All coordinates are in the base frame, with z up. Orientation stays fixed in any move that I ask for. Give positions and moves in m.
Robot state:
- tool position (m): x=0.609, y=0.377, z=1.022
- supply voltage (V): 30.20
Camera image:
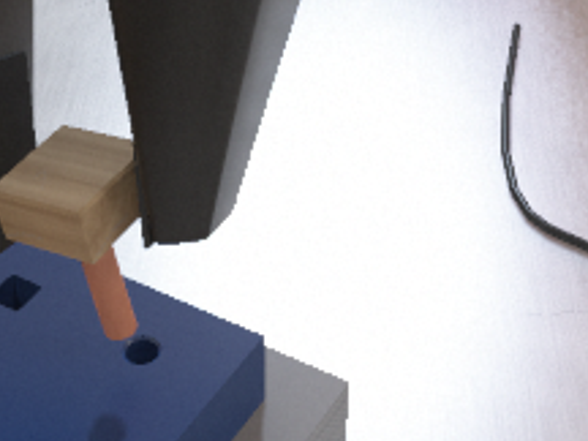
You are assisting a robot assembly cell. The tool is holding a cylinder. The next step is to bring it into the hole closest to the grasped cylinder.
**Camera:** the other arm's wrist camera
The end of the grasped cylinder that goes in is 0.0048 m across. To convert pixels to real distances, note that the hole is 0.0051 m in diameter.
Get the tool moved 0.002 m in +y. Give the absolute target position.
x=0.609, y=0.379, z=1.022
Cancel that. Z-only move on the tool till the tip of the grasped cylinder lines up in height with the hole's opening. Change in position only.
x=0.000, y=0.000, z=-0.006
